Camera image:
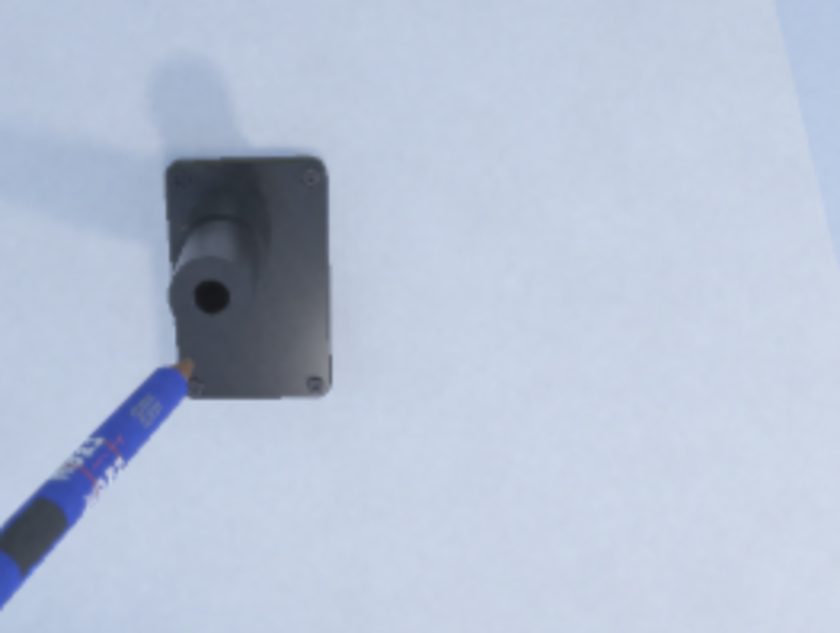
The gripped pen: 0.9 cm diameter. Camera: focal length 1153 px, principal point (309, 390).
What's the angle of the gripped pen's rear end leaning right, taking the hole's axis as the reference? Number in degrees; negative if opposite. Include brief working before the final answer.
Leading end at (193, 357)
50 mm back along its center line: (108, 449)
If it were straight, that would be at (166, 454)
The difference has a component of 57.2 px left
At about 5.2 px/mm, that's 57.2 / 5.2 = 11.0 mm
Its rear end leans asin(11.0 / 50) = 13° that way, so its leading end points right
Answer: -13
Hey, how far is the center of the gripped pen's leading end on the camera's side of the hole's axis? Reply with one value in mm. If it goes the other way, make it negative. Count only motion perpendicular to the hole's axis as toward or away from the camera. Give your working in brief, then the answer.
Leading end at (193, 357), hole at (210, 297)
Gap along the axis ≈ 41.9 mm
Pushed straight in, it lands at (210, 298)
Its miss has a component of 1.0 px away from the camera
Scale that way ≈ 3.54 px/mm
Offset = 1.0 / 3.54 = 0.3 mm
Answer: -0.3
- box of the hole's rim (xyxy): [192, 280, 228, 314]
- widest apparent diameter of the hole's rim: 36 px
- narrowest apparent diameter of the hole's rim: 34 px
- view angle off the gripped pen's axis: 29°
